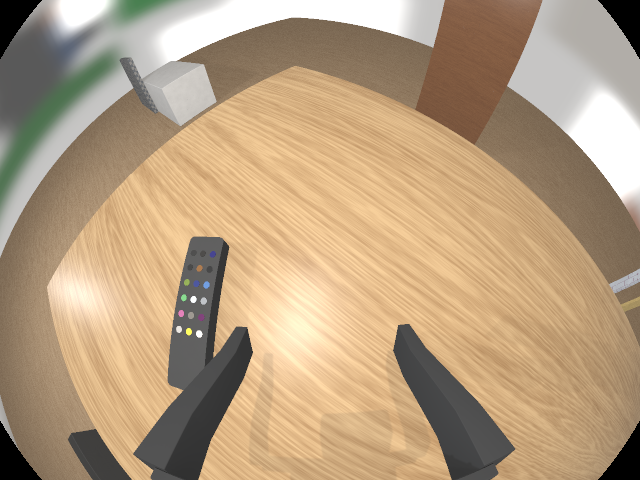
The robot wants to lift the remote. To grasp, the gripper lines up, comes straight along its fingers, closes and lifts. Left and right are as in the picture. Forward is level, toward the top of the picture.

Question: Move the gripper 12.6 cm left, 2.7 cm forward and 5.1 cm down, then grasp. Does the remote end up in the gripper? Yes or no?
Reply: Yes
